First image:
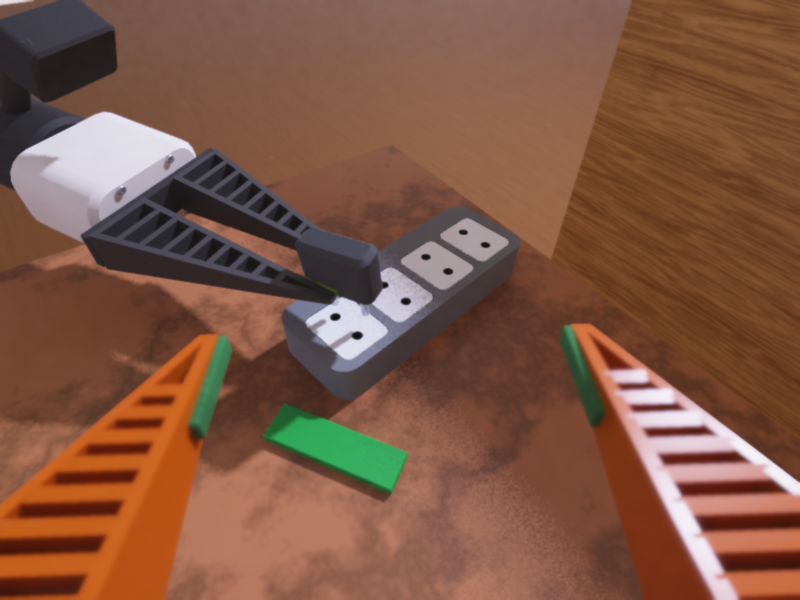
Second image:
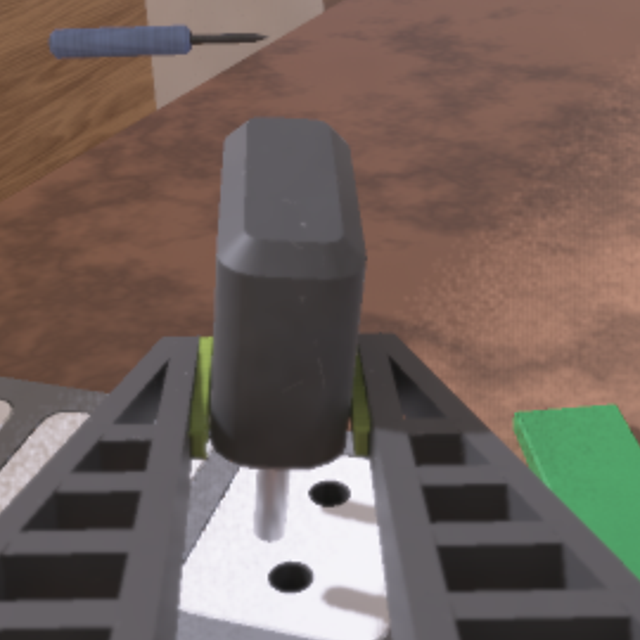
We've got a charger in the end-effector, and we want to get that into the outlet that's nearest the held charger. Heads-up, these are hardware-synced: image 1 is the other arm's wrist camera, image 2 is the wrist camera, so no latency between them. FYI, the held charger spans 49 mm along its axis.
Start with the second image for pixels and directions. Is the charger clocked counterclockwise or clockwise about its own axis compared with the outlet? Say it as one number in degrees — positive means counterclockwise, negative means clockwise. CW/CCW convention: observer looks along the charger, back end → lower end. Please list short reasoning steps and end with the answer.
Across its lower end, its midline runs from (254, 487) to (283, 488)
Matched to the outlet, that would run from (254, 484) to (282, 491)
So it's rolled about 19° counterclockwise
Final answer: 19

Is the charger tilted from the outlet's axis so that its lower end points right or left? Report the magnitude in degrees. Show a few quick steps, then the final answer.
Lower end at (268, 487)
30 mm back along its center line: (281, 308)
If it were straight, that would be at (256, 304)
The difference has a component of 24.2 px right
At about 7.74 px/mm, that's 24.2 / 7.74 = 3.1 mm
Its back end leans asin(3.1 / 30) = 6° that way, so its lower end points left
Final answer: Left, 6 degrees
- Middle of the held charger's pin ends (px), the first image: (350, 308)
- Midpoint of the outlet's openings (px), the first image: (346, 326)
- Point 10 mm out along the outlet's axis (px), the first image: (344, 313)
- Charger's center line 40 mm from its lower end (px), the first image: (337, 256)
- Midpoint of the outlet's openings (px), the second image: (311, 533)
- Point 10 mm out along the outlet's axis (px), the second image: (308, 478)
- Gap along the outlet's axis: 8.7 mm
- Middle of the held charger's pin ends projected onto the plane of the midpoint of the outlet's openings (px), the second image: (271, 534)
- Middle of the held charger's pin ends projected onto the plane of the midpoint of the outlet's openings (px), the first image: (351, 319)

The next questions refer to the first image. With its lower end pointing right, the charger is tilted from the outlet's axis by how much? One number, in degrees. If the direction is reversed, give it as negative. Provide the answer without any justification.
5

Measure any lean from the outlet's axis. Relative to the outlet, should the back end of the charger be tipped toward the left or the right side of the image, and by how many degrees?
Toward the right side, 5 degrees
